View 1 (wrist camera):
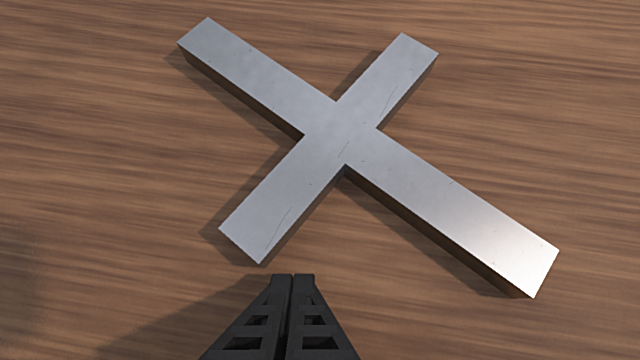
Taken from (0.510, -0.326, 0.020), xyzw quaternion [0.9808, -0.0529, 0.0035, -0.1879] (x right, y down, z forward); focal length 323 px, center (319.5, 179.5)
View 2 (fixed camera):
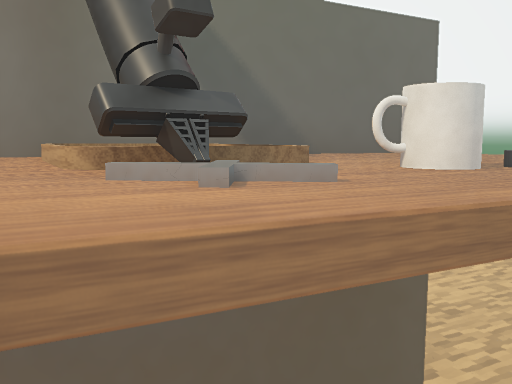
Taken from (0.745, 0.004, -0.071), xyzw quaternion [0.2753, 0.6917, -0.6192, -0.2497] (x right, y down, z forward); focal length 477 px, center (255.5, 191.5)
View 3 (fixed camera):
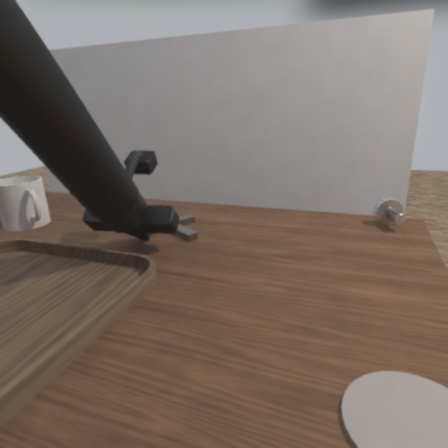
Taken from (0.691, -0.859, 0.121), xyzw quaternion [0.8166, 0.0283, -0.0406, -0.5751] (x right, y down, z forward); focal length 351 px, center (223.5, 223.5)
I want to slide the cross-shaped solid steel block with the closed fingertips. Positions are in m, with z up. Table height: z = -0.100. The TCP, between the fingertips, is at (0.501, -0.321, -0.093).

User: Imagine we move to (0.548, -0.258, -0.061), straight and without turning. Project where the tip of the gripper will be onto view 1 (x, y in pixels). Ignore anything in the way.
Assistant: (419, 61)

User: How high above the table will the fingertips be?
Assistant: 0.039 m

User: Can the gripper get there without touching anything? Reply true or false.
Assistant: true
